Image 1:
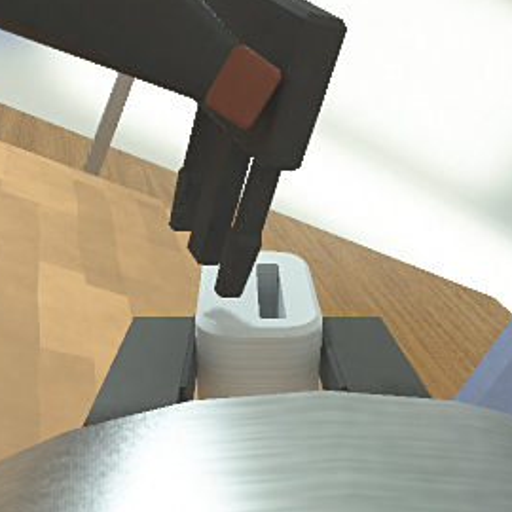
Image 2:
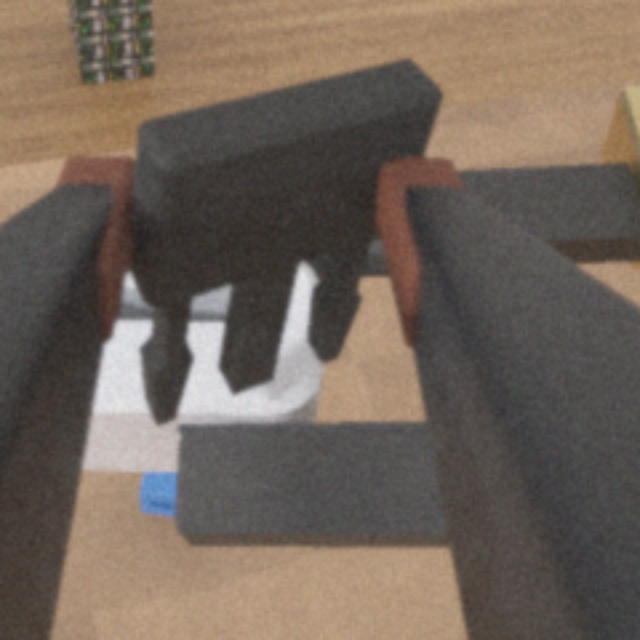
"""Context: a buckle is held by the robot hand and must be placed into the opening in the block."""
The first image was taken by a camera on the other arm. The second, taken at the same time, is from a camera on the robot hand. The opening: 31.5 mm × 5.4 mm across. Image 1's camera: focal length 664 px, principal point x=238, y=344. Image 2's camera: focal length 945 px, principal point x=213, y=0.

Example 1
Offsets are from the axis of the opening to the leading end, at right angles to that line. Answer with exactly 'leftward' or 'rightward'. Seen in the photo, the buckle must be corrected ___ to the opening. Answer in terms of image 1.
rightward

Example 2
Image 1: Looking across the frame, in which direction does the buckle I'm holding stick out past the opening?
To the left.

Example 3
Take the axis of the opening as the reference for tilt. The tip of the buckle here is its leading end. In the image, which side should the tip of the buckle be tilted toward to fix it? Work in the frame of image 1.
Right

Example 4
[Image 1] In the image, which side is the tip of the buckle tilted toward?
Left

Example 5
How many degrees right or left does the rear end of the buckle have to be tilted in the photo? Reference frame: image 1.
16° left.

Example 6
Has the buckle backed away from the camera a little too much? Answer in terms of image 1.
No

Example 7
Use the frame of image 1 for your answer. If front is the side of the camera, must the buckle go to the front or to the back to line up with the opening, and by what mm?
To the back, 9.1 mm.

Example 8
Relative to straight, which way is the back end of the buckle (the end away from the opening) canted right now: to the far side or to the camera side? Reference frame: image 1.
Camera side

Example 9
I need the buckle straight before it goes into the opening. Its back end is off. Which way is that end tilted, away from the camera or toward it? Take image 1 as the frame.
Toward the camera.

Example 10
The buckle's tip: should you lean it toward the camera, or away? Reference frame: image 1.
toward

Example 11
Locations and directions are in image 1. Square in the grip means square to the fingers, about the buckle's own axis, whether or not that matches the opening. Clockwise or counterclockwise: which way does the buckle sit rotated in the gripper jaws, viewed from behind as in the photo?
Counterclockwise

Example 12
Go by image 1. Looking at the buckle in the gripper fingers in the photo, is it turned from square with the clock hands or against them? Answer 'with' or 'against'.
against

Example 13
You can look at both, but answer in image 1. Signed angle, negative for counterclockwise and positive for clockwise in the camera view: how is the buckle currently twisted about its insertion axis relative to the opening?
-26°

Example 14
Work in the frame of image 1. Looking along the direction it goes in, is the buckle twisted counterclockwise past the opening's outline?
Yes.
